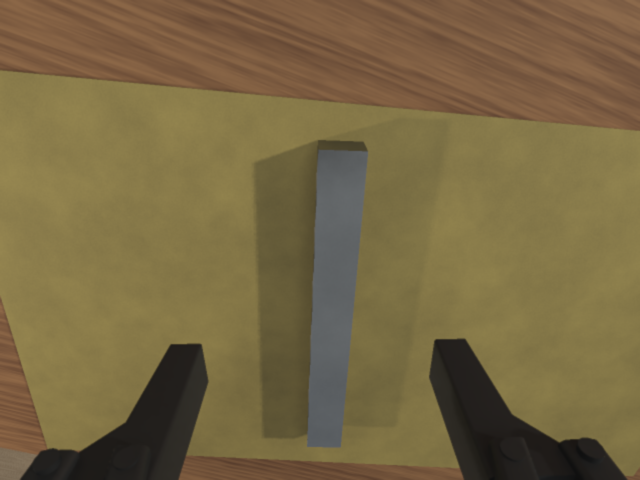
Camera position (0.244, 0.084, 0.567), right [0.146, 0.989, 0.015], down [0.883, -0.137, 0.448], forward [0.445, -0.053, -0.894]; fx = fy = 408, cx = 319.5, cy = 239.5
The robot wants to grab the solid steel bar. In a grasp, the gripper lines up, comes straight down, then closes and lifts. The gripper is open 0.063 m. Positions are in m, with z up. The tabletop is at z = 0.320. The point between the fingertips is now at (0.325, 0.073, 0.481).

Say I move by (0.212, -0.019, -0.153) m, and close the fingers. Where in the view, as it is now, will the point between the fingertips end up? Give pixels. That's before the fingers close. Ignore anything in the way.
(331, 423)

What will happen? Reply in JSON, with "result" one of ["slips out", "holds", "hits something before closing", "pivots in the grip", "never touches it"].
{"result": "pivots in the grip"}

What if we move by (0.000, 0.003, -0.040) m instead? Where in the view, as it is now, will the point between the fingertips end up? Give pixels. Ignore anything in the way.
(326, 281)

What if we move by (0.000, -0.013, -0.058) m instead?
(285, 263)
